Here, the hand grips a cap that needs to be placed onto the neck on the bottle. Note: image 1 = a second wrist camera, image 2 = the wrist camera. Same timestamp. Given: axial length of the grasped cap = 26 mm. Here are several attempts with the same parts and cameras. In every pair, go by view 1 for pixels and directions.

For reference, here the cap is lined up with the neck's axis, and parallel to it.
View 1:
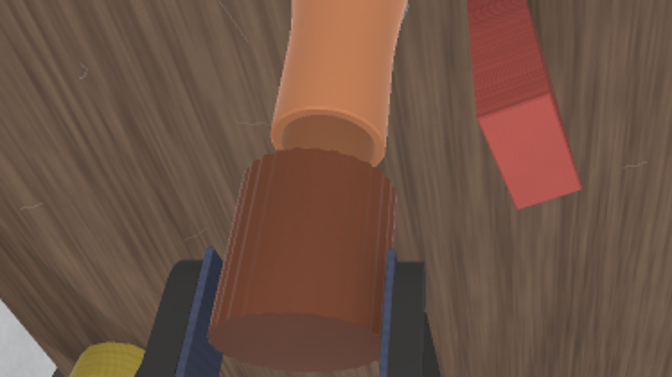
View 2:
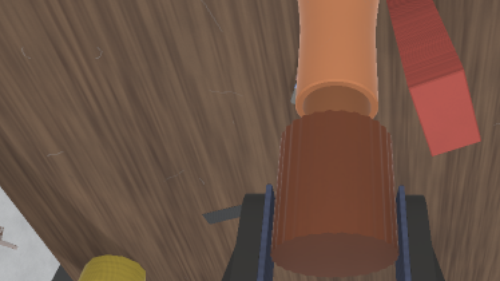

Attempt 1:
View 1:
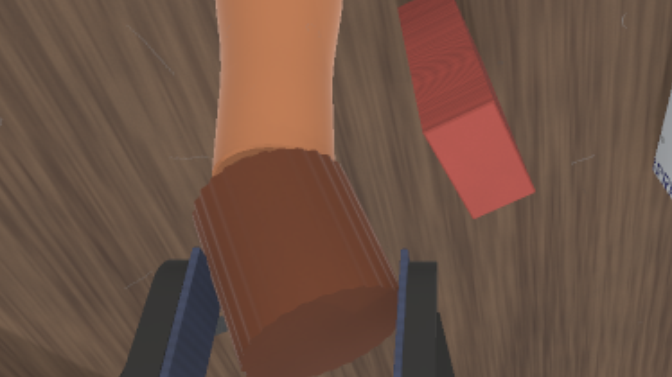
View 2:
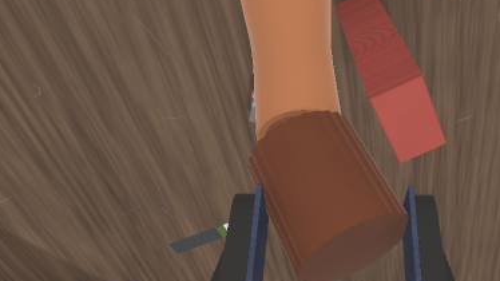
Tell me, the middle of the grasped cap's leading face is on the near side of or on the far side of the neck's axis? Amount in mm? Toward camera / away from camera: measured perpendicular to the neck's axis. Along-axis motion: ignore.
0 mm

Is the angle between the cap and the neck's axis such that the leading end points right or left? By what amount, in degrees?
17° left

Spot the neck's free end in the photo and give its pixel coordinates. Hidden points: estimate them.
[275, 182]

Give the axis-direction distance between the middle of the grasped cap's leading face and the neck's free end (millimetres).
4
